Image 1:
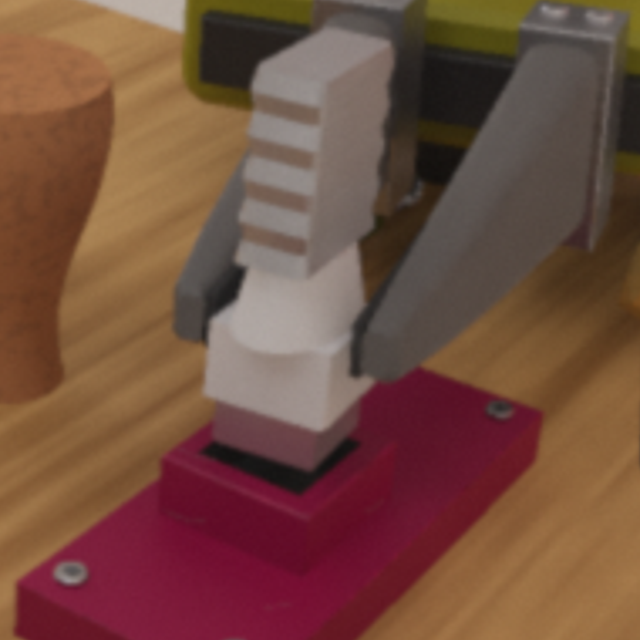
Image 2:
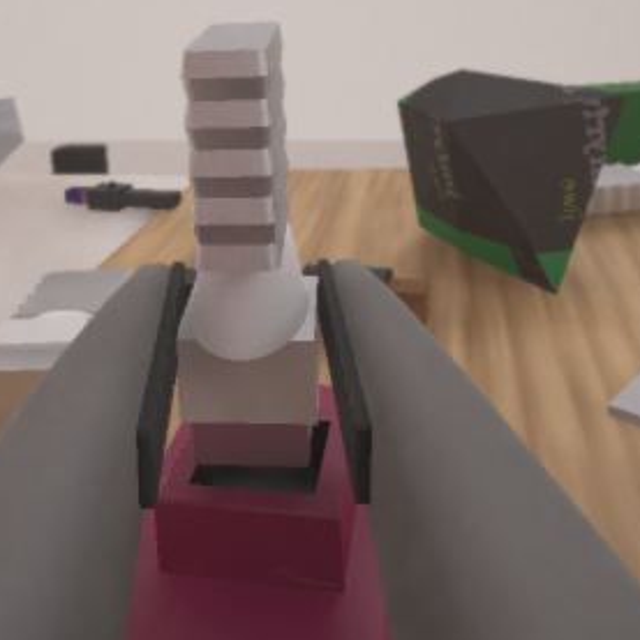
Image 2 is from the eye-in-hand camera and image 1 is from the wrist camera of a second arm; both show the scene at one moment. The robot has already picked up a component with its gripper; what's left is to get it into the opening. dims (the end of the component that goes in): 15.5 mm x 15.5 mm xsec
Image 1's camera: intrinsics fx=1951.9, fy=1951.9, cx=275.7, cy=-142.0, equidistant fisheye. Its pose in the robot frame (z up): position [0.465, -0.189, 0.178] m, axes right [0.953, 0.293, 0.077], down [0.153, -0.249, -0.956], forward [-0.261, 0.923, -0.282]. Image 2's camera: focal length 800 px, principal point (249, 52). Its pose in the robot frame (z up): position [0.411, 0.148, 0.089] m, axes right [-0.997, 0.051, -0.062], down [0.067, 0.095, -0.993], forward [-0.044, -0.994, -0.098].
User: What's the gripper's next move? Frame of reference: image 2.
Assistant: Tilt the component's back end 4 degrees to the far side, pivoting on its bottom. Turn it 6 degrees clockwise, as seen from its back end. Move the component 0.6 mm right. Then slide it straight in.
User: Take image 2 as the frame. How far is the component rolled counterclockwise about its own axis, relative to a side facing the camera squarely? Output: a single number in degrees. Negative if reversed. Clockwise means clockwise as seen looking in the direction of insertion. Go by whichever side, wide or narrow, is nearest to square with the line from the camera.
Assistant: -8
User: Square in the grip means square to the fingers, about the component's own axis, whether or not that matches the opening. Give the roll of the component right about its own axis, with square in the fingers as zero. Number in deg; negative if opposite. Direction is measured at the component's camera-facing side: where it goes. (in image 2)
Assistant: -6
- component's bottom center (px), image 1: (285, 435)
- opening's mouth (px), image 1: (280, 448)
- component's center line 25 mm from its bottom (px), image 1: (302, 277)
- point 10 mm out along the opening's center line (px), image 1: (286, 390)
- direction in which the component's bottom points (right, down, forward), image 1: [-0.09, 0.97, 0.21]
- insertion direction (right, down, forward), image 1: [-0.08, 0.96, 0.28]
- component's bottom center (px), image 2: (257, 430)
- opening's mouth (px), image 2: (263, 450)
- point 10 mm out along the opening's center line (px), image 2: (259, 384)
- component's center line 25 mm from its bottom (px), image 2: (248, 268)
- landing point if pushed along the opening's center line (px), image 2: (258, 448)
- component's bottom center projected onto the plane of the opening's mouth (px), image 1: (284, 451)
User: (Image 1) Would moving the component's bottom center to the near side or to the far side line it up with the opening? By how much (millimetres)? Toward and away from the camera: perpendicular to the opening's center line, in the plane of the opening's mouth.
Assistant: 0.7 mm to the far side
